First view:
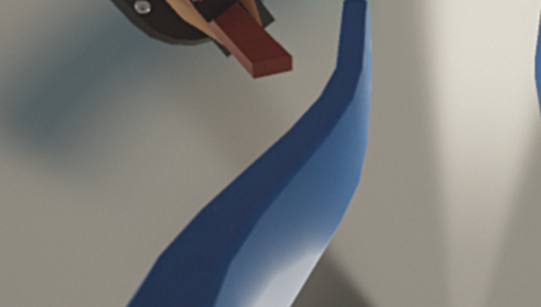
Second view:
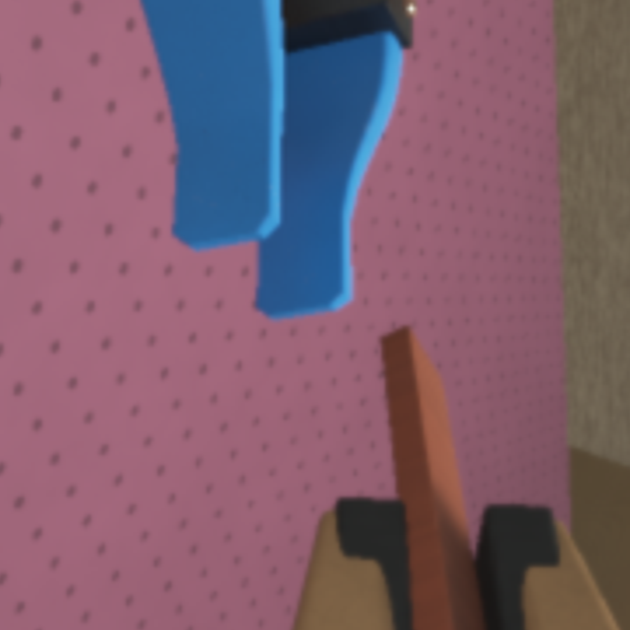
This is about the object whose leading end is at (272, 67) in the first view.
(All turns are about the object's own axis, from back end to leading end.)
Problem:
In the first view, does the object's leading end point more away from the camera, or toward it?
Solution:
Toward
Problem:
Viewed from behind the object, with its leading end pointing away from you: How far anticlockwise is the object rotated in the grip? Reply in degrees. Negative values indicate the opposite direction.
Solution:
32
